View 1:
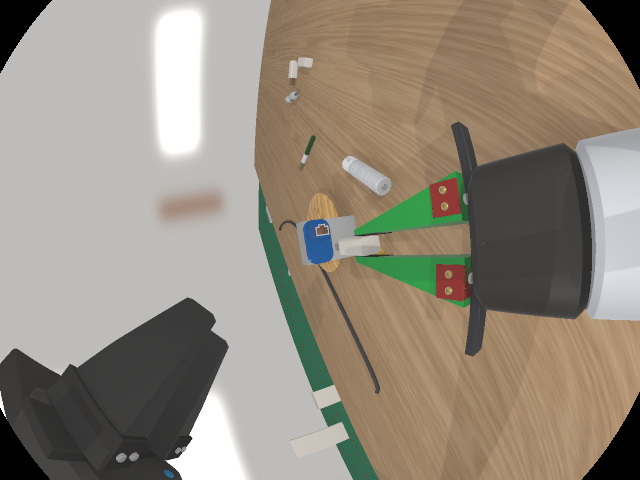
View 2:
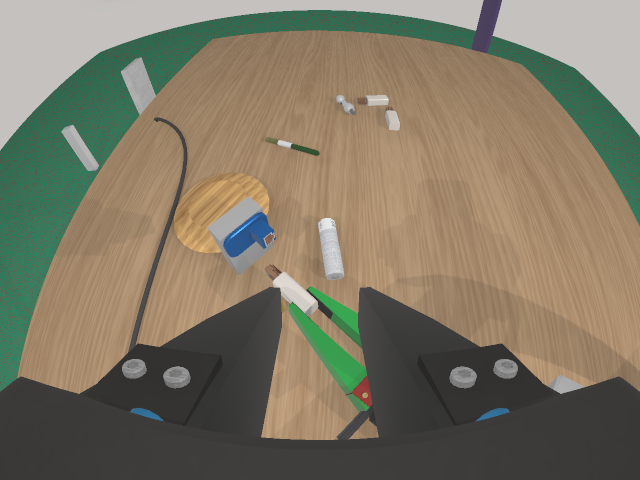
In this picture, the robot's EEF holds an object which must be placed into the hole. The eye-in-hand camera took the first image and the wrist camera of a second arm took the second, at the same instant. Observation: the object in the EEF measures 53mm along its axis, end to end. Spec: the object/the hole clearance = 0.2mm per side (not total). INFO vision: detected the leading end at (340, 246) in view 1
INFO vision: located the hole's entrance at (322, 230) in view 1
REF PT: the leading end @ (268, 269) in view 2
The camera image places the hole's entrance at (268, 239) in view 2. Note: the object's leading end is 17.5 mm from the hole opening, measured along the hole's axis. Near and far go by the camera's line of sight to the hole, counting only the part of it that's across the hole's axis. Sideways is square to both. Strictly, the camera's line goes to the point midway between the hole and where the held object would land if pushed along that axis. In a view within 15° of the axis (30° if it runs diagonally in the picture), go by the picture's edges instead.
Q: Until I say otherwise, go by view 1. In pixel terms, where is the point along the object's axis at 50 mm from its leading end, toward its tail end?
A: (368, 245)
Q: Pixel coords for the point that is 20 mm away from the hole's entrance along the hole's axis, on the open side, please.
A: (330, 228)
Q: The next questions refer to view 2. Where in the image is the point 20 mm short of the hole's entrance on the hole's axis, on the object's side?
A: (284, 253)
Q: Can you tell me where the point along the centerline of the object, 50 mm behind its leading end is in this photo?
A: (309, 307)
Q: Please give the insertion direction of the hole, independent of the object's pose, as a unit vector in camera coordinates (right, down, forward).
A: [-0.72, -0.58, 0.38]
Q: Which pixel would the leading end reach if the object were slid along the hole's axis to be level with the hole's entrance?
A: (255, 256)
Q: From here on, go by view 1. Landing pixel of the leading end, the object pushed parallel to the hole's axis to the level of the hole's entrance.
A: (332, 246)
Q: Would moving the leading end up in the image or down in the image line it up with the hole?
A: up
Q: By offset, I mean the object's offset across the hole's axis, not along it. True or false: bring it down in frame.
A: False
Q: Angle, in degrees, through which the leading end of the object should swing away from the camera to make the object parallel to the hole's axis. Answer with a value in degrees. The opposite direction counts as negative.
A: -2
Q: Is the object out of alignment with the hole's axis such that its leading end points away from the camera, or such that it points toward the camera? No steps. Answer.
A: away
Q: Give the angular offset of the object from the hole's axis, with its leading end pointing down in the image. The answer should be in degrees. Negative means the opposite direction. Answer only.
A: 0
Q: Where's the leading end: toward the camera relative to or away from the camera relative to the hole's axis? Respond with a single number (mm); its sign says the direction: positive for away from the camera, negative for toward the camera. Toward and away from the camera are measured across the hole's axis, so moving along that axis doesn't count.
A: 9.1
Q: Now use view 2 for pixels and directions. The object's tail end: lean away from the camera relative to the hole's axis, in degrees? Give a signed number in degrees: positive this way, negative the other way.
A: -2
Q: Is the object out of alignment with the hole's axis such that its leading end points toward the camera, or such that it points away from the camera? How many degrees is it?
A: away, 2 deg
